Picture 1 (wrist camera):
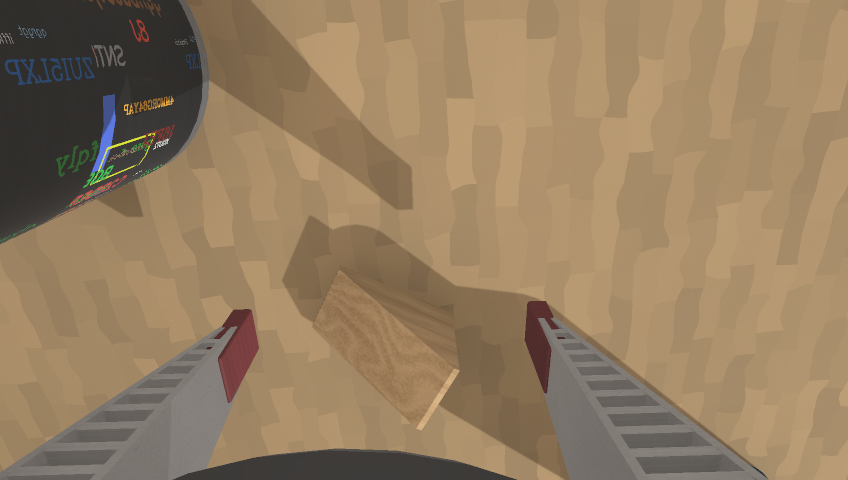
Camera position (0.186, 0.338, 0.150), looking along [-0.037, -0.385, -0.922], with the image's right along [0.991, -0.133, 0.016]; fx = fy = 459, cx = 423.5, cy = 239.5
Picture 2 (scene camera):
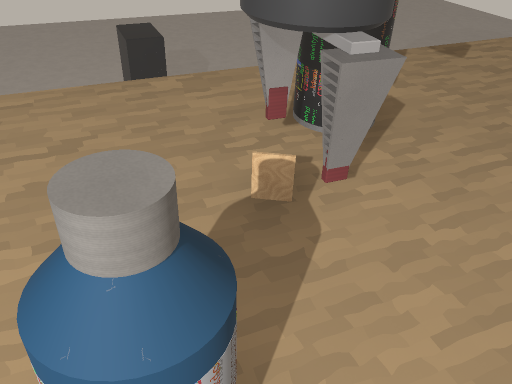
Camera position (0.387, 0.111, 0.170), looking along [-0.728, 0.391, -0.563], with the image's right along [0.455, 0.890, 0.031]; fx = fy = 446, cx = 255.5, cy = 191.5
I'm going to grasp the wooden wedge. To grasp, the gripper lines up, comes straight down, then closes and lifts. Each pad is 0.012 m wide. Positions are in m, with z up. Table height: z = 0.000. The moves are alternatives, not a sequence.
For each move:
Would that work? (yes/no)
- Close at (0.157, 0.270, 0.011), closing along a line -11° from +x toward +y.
no
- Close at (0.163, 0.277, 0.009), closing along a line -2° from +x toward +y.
no
